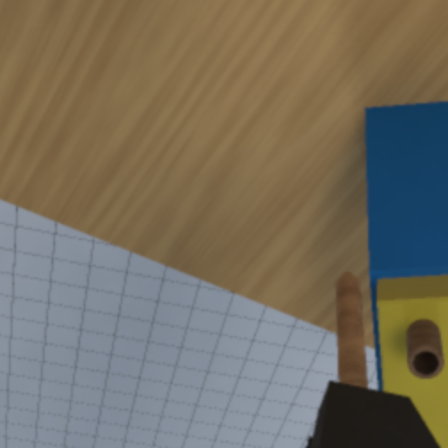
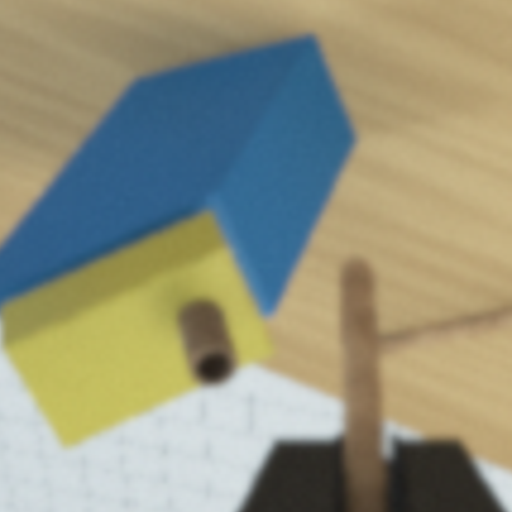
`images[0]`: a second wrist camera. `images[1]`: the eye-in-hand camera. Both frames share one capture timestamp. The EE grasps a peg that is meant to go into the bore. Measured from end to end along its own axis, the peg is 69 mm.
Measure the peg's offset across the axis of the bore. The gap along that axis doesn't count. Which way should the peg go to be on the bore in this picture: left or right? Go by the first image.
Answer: right

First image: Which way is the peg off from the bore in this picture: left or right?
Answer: left

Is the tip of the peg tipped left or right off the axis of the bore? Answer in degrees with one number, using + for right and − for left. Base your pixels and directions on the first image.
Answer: -4

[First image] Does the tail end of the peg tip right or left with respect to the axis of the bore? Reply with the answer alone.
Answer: right

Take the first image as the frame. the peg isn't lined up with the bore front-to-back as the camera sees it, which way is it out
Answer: forward, toward the camera

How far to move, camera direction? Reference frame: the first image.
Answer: 29.2 mm away from the camera.

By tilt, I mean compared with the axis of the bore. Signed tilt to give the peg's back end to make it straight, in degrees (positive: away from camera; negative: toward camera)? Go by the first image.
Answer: -14°

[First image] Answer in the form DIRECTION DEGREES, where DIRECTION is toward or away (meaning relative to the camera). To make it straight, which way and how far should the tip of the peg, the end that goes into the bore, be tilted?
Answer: away 14
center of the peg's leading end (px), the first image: (347, 276)
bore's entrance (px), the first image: (425, 363)
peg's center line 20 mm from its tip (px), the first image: (350, 329)
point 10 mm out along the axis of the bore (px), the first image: (427, 380)
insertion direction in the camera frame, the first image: [0.07, -0.33, 0.94]
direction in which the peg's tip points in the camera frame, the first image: [0.00, -0.55, 0.84]
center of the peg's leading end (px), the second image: (356, 261)
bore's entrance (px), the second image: (214, 367)
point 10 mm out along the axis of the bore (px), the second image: (222, 395)
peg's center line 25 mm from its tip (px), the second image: (360, 355)
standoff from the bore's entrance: 16.5 mm
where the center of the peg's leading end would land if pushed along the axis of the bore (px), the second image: (333, 221)
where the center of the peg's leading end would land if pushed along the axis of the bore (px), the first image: (350, 253)
